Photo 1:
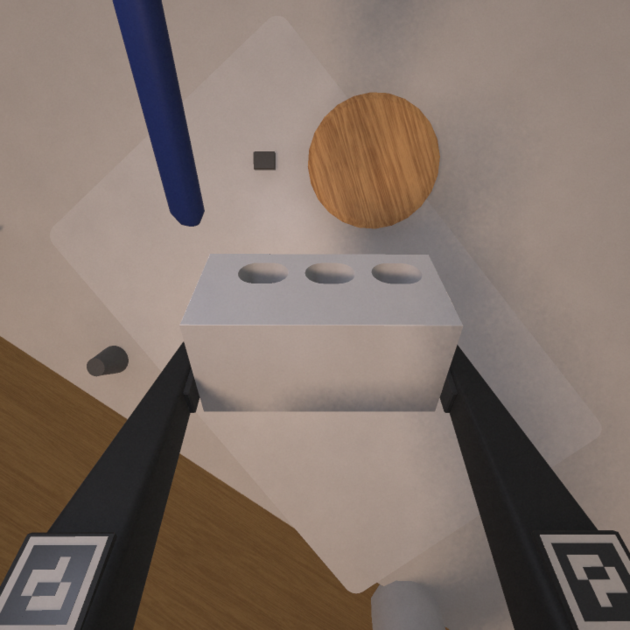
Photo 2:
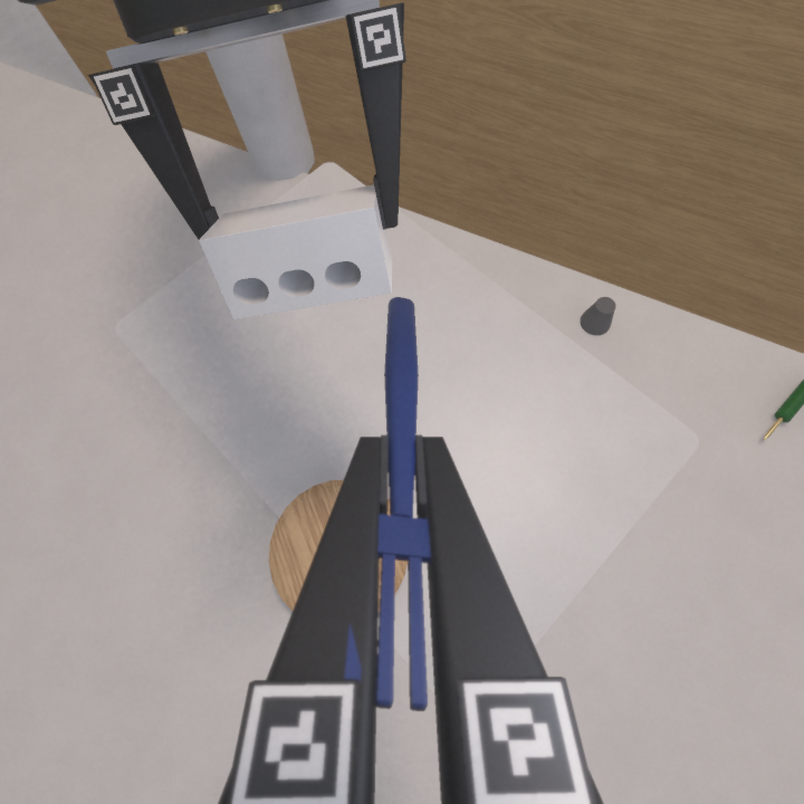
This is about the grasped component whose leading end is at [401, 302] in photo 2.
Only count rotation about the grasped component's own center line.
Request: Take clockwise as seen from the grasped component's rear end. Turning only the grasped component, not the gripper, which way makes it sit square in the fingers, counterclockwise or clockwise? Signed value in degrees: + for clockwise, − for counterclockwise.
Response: -9
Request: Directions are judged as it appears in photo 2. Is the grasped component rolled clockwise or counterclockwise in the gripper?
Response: Clockwise
